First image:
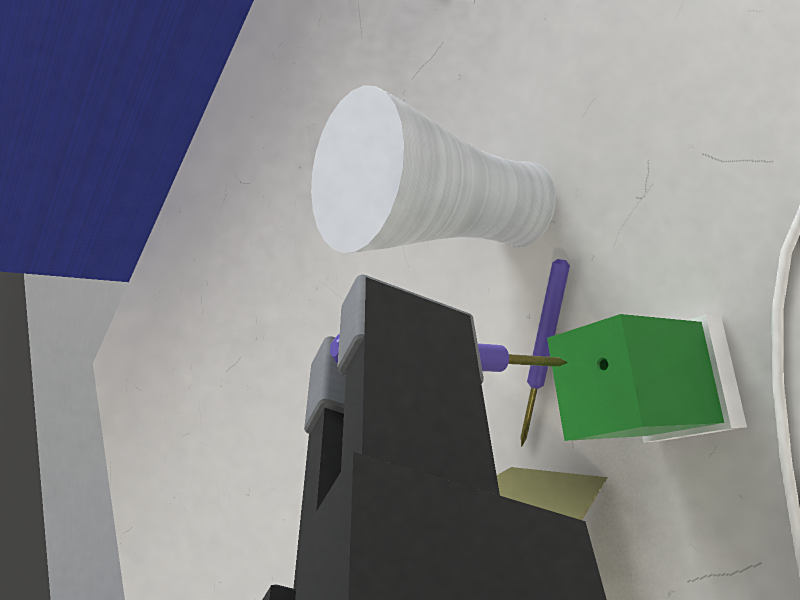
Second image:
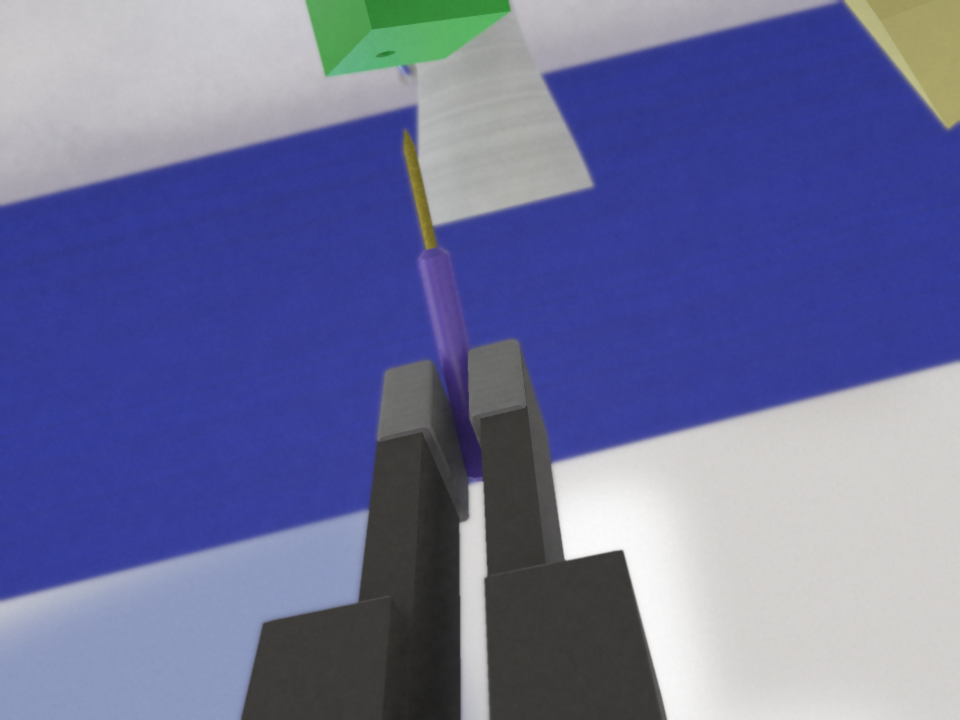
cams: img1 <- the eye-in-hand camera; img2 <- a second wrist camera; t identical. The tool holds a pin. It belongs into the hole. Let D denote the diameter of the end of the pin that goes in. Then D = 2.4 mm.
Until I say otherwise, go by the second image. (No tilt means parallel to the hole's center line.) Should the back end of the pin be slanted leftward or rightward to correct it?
It should be slanted rightward.
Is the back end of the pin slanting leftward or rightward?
It slants leftward.
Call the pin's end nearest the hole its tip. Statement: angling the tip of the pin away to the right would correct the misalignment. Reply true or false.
false
